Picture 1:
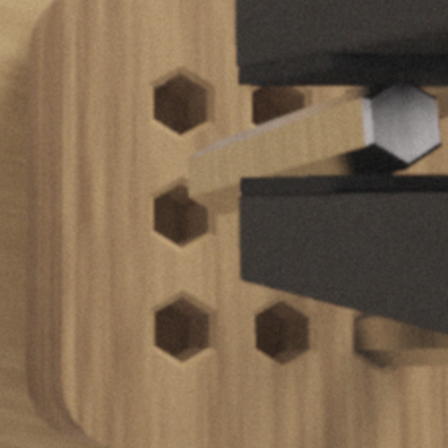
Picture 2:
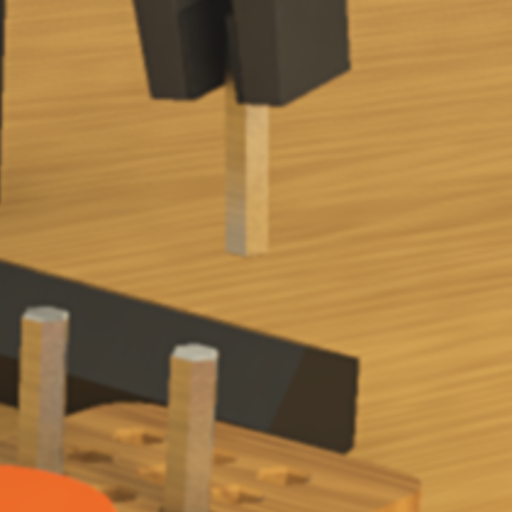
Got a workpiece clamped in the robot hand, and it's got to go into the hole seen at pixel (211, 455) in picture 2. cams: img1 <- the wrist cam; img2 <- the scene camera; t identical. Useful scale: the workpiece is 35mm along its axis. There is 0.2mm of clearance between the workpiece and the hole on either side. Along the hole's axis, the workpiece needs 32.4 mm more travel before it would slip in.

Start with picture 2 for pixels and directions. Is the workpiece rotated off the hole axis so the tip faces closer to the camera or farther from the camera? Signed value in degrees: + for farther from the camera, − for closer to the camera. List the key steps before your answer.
If it were straight, the workpiece would be seen about 75° from end-on
It's seen about 70° from end-on
Its rear end leans 75 - 70 = 5° closer to the camera, so its tip points farther from the camera
Final answer: +5
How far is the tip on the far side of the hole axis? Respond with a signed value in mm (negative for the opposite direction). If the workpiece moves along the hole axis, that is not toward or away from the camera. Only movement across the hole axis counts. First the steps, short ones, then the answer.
Picture 2: tip at [247, 250], hole at [211, 455]
Picture 1: tip at [216, 178], hole at [182, 215]
Let g be the gap along the axis, d the offset away from picture 2's camera, and s the offset to the right in picture 2
s ≈ 4.0 mm
In picture 2 it looks 32.5 mm out along the axis: 0.95 g + 0.31 d = 32.5
In picture 1 it looks 4.4 mm out along the axis: 0.32 g - 0.91 d - 0.25 s = 4.4
Solving: g = 32.4 mm, d = 5.5 mm
Final answer: +5.5
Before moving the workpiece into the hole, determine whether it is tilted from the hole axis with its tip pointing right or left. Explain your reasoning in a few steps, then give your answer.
Tip at [247, 250]
20 mm back along its center line: [247, 129]
If it were straight, that would be at [253, 126]
The difference has a component of 6.4 px left
At about 6.45 px/mm, that's 6.4 / 6.45 = 1.0 mm
Its rear end leans asin(1.0 / 20) = 3° that way, so its tip points right
Final answer: Right
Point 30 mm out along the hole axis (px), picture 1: [271, 186]
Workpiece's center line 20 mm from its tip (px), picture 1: [312, 149]
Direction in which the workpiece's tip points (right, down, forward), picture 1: [-0.20, 0.15, 0.97]
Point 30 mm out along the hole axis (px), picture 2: [220, 273]
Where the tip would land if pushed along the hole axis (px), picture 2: [236, 446]
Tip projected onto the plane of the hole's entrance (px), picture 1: [130, 211]
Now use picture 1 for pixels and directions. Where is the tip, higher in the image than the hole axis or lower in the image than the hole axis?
Higher
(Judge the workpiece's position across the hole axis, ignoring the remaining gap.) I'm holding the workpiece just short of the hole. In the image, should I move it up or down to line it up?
down
